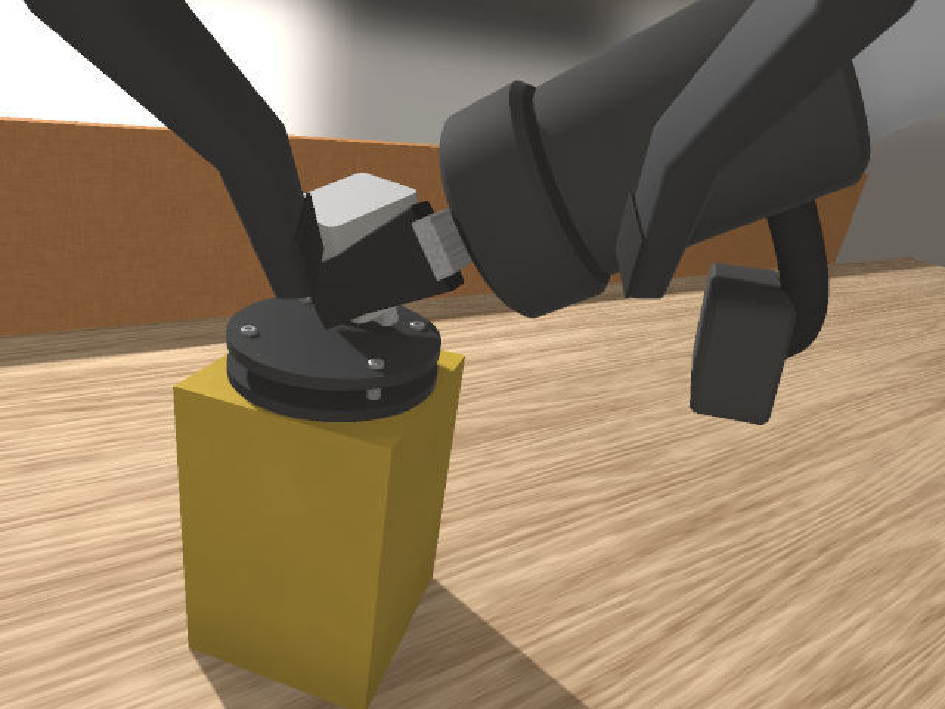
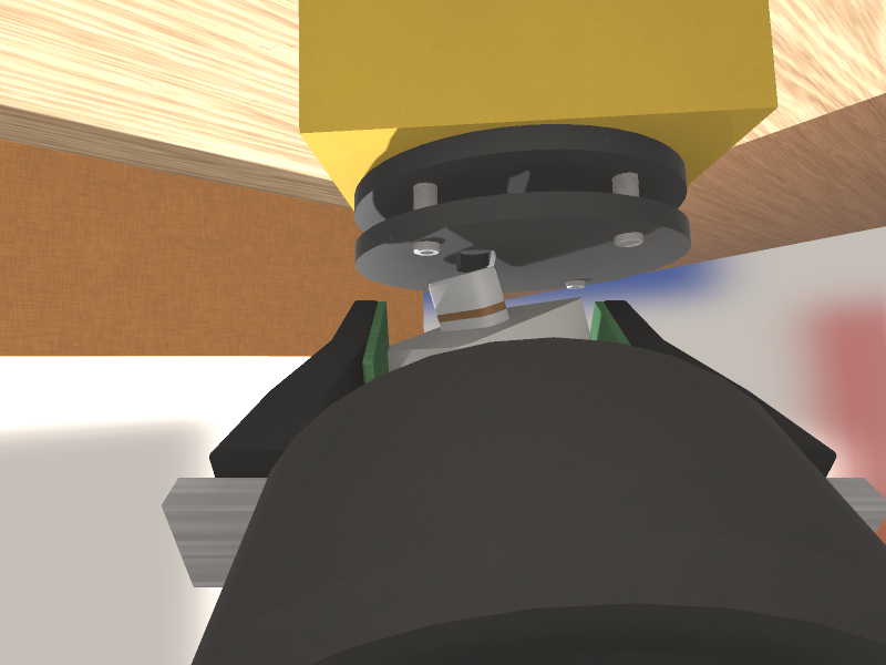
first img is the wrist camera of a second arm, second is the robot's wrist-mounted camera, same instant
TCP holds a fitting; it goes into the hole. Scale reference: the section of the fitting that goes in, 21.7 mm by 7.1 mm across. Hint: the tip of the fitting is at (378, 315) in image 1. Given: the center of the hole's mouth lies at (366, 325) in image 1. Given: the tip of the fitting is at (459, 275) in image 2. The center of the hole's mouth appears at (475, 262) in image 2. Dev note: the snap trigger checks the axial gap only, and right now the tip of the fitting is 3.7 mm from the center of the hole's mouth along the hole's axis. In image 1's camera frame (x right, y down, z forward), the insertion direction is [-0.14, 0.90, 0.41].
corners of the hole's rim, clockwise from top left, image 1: (336, 322), (345, 316), (395, 328), (388, 335)
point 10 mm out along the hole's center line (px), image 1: (368, 302)
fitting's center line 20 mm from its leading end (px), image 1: (367, 271)
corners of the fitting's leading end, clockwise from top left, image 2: (425, 284), (447, 278), (496, 264), (473, 272)
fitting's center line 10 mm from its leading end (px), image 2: (470, 316)
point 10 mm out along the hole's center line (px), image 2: (476, 303)
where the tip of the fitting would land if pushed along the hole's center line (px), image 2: (458, 259)
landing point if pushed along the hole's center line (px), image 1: (378, 324)
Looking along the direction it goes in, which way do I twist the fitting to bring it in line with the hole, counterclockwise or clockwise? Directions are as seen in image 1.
Twist it 34° counterclockwise.
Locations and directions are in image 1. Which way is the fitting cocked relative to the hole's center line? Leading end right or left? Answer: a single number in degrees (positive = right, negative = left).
17
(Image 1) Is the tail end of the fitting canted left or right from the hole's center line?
left
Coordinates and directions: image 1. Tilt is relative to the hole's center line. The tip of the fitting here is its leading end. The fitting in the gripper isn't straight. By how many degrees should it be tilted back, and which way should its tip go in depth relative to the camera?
9°, tip toward the camera
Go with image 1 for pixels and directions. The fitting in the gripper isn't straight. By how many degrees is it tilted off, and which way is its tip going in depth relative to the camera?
9°, tip away from the camera
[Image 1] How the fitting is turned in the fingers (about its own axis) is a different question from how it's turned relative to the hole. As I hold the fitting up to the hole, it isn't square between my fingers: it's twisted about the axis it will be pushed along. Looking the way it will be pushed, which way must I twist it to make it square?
Counterclockwise
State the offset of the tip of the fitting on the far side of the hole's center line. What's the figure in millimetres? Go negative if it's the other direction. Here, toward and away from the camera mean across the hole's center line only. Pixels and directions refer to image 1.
2.4
